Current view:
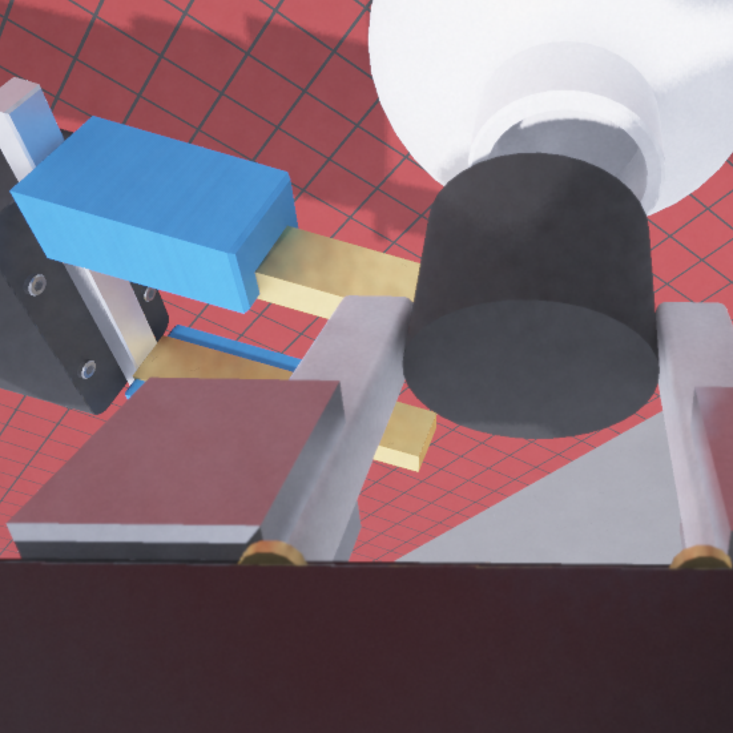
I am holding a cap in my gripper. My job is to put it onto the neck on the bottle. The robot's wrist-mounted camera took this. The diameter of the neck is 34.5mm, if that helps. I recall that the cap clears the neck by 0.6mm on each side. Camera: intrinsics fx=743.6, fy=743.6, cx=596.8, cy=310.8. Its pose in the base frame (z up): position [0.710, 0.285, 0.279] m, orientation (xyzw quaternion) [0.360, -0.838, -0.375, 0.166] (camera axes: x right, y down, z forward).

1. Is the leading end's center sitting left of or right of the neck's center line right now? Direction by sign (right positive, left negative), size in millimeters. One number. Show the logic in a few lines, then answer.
Leading end at (539, 236), neck at (566, 179)
Gap along the axis ≈ 4.9 mm
Pushed straight on, it lands at (540, 218)
Its miss has a component of 24.2 px left
Scale that way ≈ 5.59 px/mm
Offset = 24.2 / 5.59 = 4.3 mm
Answer: -4.3
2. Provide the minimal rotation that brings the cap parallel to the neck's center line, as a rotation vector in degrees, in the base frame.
[3, 3, 0]
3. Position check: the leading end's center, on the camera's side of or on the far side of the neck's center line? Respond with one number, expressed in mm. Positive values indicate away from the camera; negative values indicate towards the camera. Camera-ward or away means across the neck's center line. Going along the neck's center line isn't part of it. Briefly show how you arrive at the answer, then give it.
Leading end at (539, 236), neck at (566, 179)
Gap along the axis ≈ 4.9 mm
Pushed straight on, it lands at (540, 218)
Its miss has a component of 40.7 px away from the camera
Scale that way ≈ 4.32 px/mm
Offset = 40.7 / 4.32 = 9.4 mm
Answer: 9.4
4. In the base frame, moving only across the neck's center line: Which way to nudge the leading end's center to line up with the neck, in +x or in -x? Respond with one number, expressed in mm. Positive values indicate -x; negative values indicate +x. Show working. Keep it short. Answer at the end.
Move right ≈ 4.3 mm, along [-0.74, -0.67, 0.00]
Move away from the camera ≈ -9.4 mm, along [-0.67, 0.74, 0.00]
x: 4.3 × -0.74 + -9.4 × -0.67 = 3.1 mm
Answer: -3.1
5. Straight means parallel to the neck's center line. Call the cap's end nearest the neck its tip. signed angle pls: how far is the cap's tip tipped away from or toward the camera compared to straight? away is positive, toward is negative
-4°
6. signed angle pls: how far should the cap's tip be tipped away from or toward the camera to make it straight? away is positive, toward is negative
+4°
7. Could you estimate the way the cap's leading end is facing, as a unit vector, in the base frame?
[0.05, -0.05, -1.00]
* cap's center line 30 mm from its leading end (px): (532, 378)
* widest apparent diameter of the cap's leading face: 221 px
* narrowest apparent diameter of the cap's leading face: 152 px
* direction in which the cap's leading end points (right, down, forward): [-0.01, -0.79, 0.61]
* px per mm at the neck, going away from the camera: 4.5
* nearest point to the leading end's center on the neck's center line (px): (566, 197)
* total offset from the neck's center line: 10.4 mm
